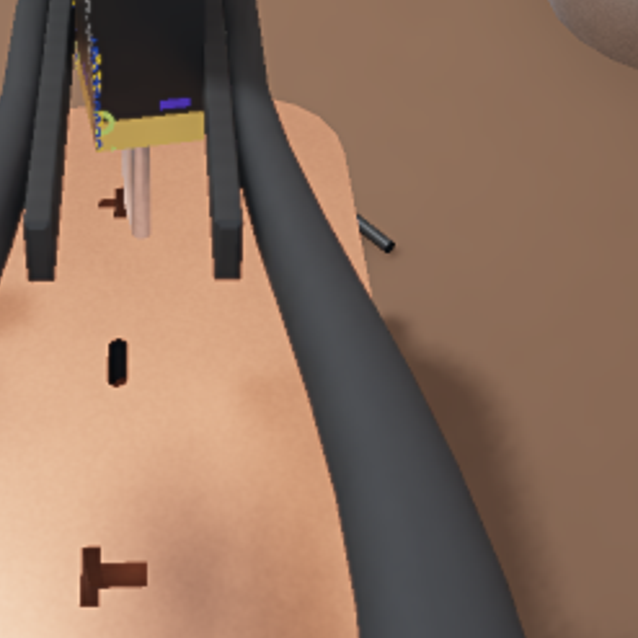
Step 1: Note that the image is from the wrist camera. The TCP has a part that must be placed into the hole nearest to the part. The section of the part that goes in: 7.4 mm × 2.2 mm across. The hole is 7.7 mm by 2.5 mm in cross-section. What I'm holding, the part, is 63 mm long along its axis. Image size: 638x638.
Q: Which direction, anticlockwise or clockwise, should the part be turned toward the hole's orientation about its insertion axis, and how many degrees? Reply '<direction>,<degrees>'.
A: clockwise,9.9
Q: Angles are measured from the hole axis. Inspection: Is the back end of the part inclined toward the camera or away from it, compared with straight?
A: The back end is inclined 3.2° away from the camera.
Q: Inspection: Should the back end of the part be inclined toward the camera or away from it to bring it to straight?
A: The back end should be inclined 3.2° toward the camera.
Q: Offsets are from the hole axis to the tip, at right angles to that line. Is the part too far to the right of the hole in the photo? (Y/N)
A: Y
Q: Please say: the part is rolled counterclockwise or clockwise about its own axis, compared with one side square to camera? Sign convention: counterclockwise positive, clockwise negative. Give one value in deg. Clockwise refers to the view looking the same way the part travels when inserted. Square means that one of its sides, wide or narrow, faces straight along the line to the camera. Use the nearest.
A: 8.7
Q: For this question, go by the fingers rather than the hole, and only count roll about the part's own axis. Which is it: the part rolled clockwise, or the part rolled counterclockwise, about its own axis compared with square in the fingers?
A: Counterclockwise
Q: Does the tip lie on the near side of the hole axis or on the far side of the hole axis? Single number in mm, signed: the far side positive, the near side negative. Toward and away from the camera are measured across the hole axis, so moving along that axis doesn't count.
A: 0
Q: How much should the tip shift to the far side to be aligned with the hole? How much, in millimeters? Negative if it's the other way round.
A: 0
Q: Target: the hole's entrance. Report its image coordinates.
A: (117, 362)
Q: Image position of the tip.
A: (137, 218)
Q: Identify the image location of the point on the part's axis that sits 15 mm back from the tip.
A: (135, 108)
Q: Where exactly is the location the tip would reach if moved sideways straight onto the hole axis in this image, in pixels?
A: (97, 220)
